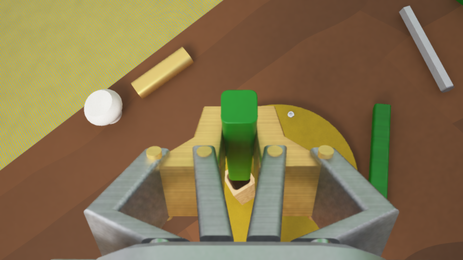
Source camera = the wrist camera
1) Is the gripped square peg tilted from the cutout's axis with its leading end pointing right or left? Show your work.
Leading end at [239, 170]
50 mm back along its center line: [239, 137]
If it were straight, that would be at [218, 136]
The difference has a component of 20.3 px right
At about 2.65 px/mm, that's 20.3 / 2.65 = 7.7 mm
Its back end leans asin(7.7 / 50) = 9° that way, so its leading end points left
Answer: left

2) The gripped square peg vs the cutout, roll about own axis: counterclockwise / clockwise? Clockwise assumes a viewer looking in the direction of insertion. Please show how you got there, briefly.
Across its leading end, its midline runs from [228, 170] to [250, 169]
Matched to the cutout, that would run from [230, 175] to [248, 164]
So it's rolled about 30° clockwise
Answer: clockwise

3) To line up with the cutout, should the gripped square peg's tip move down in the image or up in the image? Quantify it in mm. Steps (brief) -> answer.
Leading end at [239, 170], cutout at [238, 177]
Gap along the axis ≈ 36.4 mm
Pushed straight in, it lands at [249, 185]
Its miss has a component of 7.7 px down in the image
Scale that way ≈ 1.63 px/mm
Offset = 7.7 / 1.63 = 4.7 mm
Answer: up, 4.7 mm
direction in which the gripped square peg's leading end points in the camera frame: [0.02, 0.35, 0.94]
